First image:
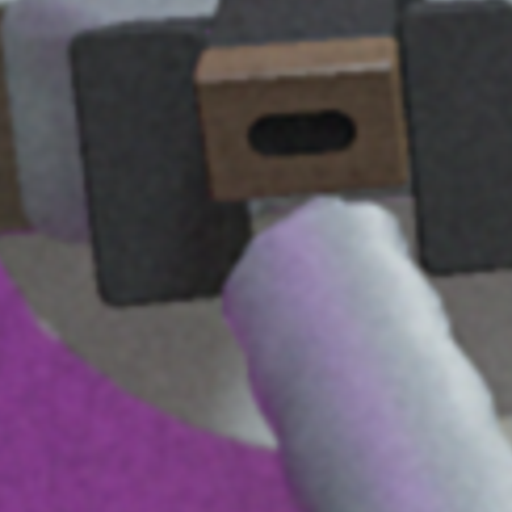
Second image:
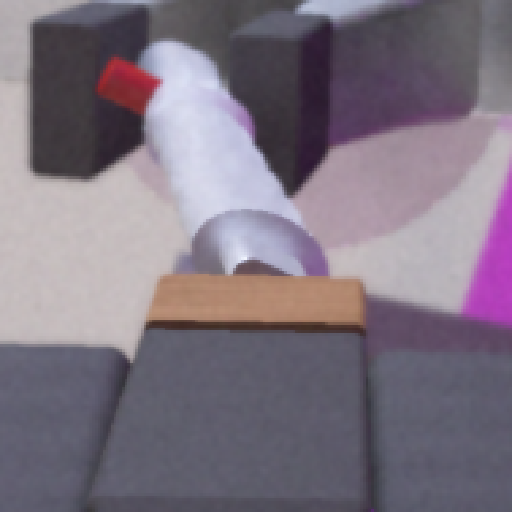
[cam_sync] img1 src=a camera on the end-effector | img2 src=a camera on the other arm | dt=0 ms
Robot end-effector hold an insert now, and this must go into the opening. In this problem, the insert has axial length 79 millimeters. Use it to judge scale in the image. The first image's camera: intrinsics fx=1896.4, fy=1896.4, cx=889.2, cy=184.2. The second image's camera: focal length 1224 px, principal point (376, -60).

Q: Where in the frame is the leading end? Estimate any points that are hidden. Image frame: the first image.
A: (296, 234)
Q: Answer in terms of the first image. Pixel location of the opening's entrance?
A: (302, 133)
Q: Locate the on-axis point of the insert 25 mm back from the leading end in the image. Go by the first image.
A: (390, 446)
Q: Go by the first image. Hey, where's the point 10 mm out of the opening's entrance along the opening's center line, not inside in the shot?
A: (295, 185)
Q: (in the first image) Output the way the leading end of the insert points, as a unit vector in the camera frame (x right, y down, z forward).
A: [-0.45, -0.44, 0.78]
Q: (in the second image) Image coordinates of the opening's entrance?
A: (260, 338)
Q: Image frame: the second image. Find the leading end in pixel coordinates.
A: (272, 287)
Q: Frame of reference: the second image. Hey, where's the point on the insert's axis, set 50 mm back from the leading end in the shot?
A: (198, 133)
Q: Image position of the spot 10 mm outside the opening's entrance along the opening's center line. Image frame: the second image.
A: (270, 268)
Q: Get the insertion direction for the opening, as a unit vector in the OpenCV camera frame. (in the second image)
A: [0.02, 0.20, -0.98]
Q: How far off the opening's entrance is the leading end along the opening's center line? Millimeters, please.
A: 12 mm
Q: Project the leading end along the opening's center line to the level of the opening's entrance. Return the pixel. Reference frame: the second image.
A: (262, 373)
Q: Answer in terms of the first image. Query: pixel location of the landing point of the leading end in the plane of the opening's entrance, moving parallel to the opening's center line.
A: (304, 169)
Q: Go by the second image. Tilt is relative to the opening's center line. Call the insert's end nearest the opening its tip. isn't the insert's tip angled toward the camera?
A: yes
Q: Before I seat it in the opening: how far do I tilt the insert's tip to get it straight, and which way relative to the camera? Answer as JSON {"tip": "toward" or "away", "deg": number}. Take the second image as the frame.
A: {"tip": "away", "deg": 8}
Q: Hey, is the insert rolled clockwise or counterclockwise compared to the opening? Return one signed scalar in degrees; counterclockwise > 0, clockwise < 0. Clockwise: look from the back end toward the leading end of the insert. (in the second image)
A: 27
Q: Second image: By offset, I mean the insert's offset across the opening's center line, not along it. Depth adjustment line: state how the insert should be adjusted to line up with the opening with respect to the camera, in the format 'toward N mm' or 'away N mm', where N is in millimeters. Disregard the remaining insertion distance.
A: toward 3 mm
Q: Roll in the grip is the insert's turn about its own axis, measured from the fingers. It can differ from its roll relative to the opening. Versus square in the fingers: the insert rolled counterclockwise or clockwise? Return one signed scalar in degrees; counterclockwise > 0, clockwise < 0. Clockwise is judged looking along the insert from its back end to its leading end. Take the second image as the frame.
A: 26
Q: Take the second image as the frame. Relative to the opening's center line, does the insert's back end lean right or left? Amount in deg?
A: Left, 12 degrees
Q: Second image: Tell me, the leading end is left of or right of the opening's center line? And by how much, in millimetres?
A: 0 mm
